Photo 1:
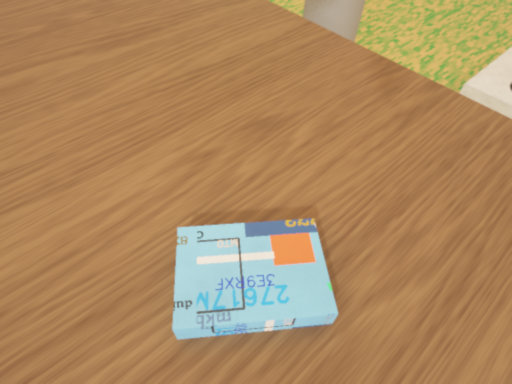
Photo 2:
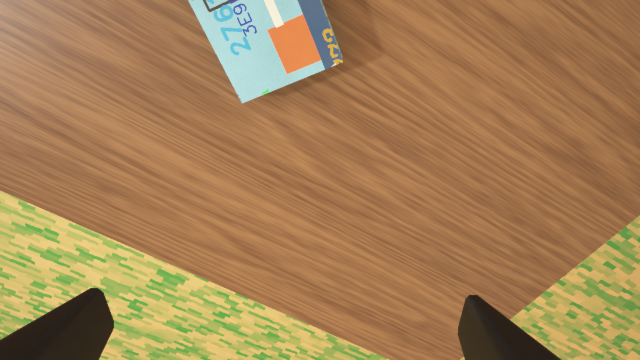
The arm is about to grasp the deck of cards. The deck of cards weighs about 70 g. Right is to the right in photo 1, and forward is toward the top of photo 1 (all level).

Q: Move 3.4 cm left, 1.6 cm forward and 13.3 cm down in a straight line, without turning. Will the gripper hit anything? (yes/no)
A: no
